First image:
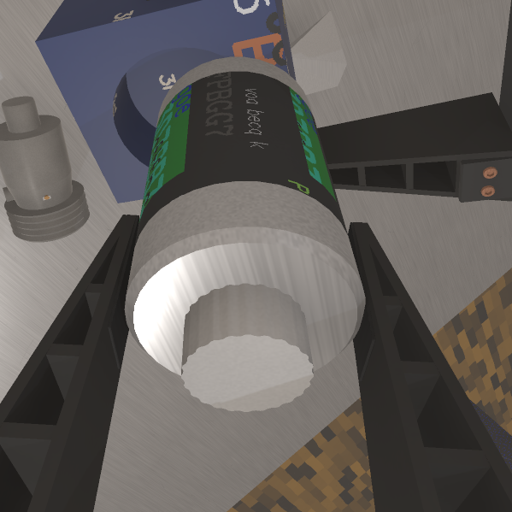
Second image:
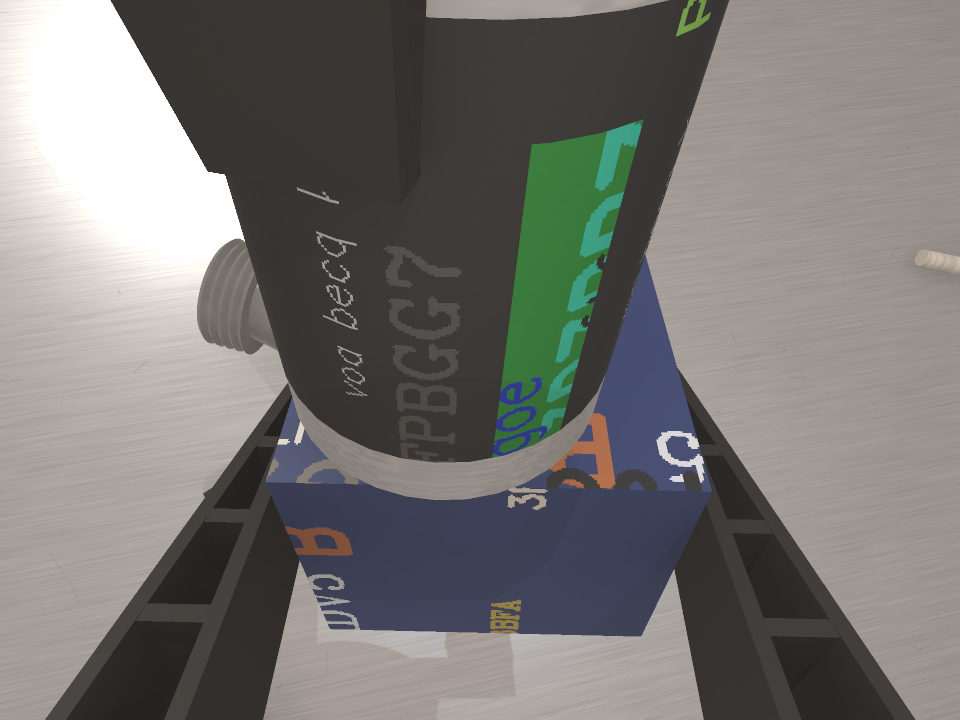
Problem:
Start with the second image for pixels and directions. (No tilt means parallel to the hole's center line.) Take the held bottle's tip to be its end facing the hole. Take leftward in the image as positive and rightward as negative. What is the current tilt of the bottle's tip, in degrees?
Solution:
3°

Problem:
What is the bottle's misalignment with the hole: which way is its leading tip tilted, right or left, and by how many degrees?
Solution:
Left, 3 degrees

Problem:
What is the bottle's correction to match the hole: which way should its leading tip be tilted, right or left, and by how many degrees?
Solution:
Right, 3 degrees

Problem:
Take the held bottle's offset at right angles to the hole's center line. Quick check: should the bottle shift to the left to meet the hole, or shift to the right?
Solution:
It should shift to the right.

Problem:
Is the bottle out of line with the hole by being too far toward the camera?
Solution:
Yes

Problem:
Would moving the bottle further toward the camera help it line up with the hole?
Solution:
No

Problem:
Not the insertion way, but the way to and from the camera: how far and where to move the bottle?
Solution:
14.4 mm farther from the camera

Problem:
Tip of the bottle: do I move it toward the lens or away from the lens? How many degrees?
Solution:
Toward the lens, 4°

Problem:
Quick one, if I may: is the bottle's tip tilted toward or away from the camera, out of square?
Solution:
Away

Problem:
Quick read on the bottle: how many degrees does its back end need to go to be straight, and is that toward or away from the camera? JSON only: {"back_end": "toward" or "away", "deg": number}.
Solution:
{"back_end": "away", "deg": 4}
